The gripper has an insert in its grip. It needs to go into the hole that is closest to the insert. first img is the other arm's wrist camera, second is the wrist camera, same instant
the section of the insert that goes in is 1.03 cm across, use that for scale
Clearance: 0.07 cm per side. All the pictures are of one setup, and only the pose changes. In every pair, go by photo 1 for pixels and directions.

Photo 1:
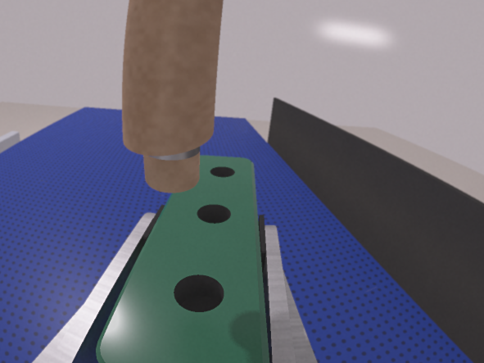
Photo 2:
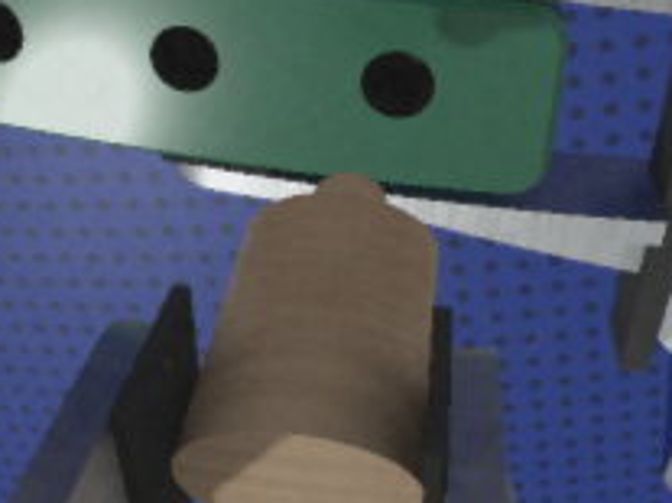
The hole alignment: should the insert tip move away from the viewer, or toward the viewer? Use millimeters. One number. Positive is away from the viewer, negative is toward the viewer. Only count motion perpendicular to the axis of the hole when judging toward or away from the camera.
-5.0
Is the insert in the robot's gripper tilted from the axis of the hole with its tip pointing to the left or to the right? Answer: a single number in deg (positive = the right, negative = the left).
-1

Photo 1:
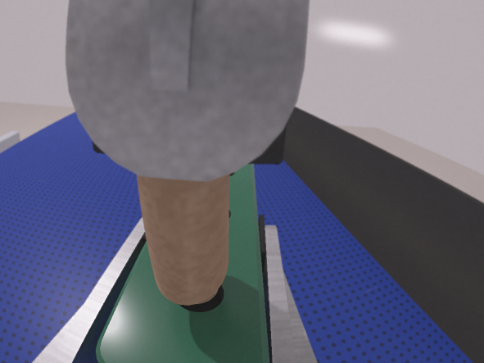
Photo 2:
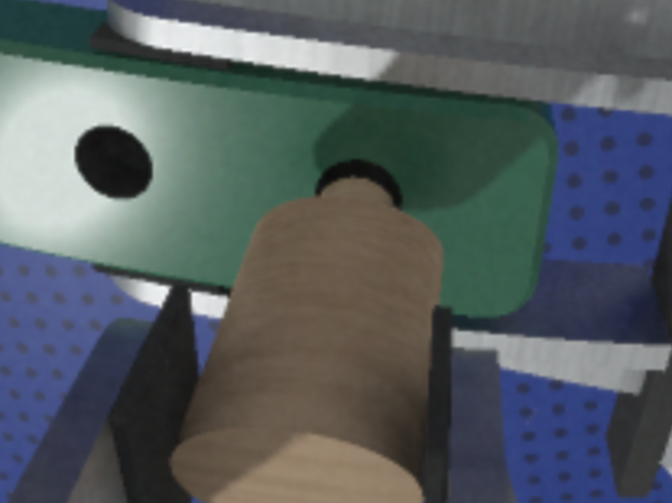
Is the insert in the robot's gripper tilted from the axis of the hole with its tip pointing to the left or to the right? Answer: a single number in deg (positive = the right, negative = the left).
0

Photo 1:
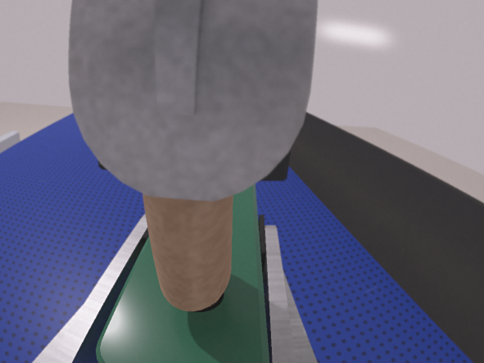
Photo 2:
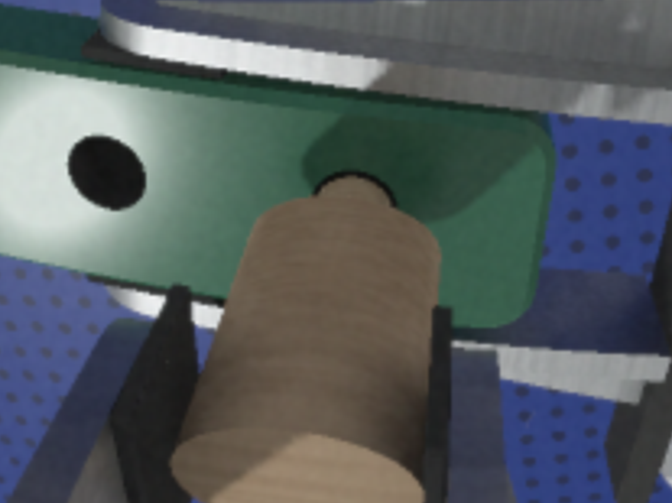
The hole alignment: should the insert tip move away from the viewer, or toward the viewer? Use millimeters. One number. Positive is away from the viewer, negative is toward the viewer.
0.0
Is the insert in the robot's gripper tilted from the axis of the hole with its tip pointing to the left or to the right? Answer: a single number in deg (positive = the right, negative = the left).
0

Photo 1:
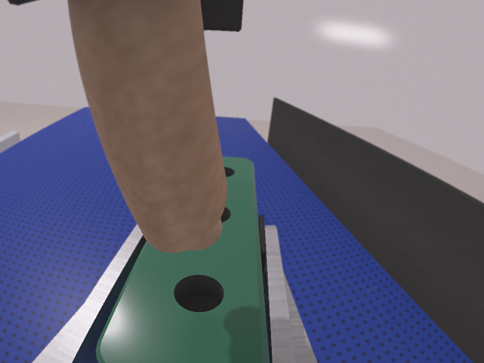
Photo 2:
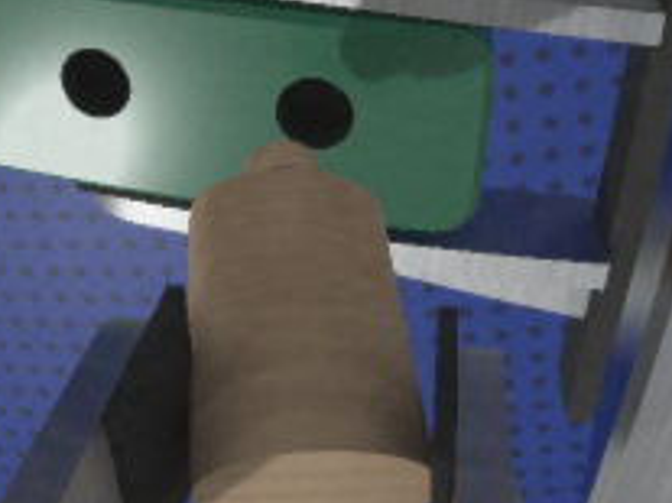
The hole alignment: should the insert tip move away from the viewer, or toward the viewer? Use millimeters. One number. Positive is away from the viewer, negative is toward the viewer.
-1.3
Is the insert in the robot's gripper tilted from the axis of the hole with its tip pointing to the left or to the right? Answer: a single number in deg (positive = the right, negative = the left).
+11

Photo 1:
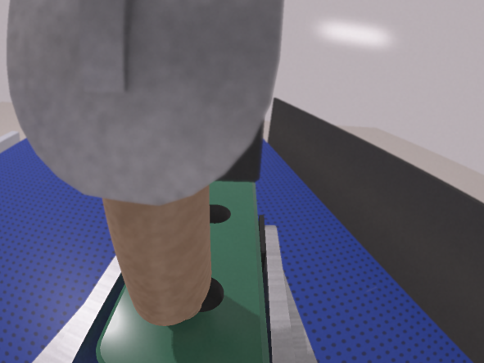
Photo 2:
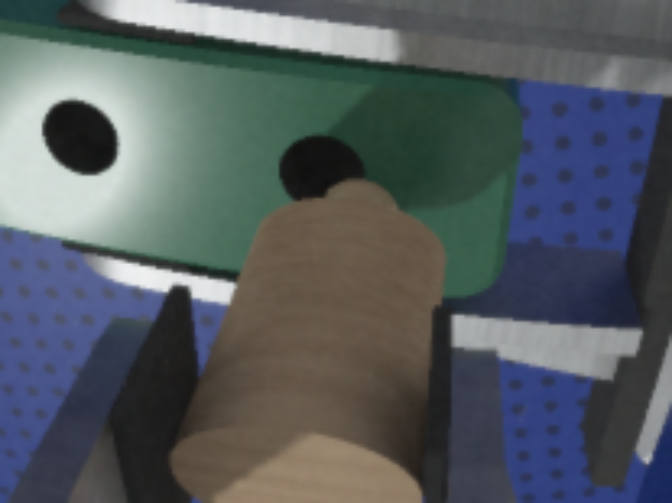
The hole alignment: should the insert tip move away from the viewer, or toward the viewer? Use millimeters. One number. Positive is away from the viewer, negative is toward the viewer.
+4.3
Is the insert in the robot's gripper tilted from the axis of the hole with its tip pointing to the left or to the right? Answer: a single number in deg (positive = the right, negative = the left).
0
